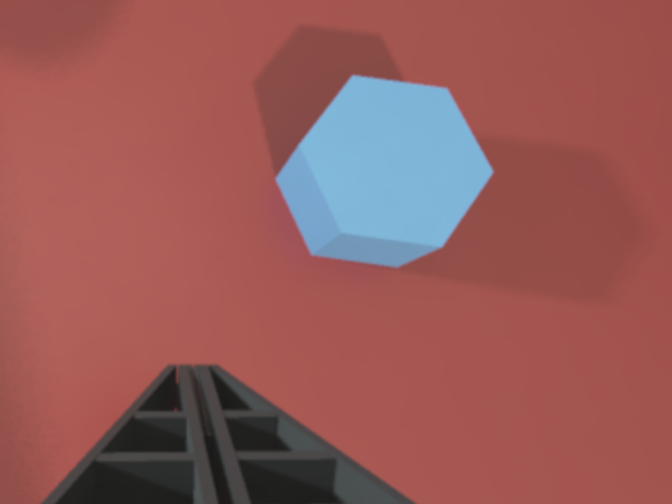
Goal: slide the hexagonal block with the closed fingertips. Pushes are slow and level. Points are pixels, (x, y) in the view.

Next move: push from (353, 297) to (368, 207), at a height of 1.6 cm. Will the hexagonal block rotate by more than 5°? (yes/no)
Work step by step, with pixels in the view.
In the view, it goes mostly up.
The center of mass is at (375, 175).
The push's line passes through the center of mass.
Pushing up, through the center of mass, slides it with almost no turn.
Answer: no
